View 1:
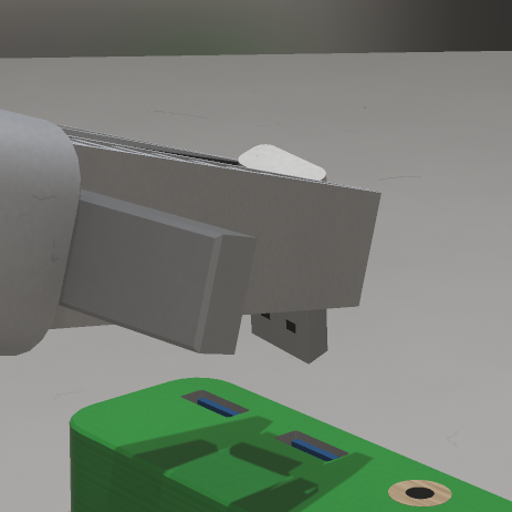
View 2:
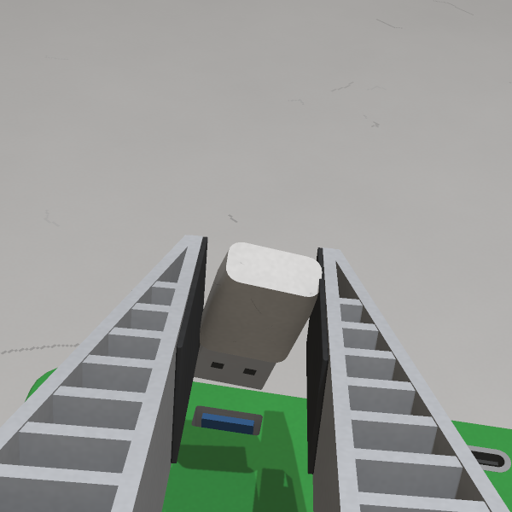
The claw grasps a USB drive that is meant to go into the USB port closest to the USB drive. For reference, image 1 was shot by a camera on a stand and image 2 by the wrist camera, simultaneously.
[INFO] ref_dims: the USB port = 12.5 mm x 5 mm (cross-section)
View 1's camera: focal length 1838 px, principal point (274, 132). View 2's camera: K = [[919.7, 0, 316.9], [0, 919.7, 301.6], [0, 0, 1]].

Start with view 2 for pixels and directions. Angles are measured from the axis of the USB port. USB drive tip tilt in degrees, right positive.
-10
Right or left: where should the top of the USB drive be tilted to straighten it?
left
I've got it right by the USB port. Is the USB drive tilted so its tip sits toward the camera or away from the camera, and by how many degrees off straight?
Tip away from the camera, 16°
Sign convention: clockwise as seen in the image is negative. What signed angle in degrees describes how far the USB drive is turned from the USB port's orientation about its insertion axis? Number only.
5
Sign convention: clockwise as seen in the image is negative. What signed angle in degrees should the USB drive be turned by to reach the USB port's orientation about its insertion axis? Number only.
-5
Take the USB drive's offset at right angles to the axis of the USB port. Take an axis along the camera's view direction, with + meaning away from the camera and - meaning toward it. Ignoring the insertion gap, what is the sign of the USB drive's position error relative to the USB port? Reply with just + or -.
-
